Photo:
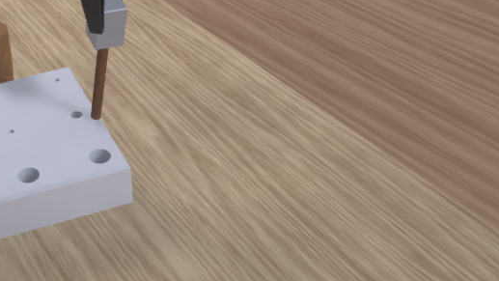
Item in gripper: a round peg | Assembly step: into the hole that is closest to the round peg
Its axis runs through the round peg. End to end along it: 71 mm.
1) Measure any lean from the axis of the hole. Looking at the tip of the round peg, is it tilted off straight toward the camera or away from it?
Away

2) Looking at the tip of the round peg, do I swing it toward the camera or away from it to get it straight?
Toward

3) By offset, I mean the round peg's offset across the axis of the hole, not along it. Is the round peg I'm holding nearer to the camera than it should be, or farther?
It's nearer than it should be.

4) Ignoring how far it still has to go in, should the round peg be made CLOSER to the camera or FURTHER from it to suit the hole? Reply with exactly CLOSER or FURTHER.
FURTHER

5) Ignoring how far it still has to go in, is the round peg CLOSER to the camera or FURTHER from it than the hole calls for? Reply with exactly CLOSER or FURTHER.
CLOSER

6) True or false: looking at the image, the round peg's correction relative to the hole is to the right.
False

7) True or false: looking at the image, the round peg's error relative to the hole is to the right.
True

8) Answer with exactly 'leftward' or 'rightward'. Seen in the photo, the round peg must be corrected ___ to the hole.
leftward

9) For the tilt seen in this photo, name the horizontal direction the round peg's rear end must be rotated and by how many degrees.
Left, 8°

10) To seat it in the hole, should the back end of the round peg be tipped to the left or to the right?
left
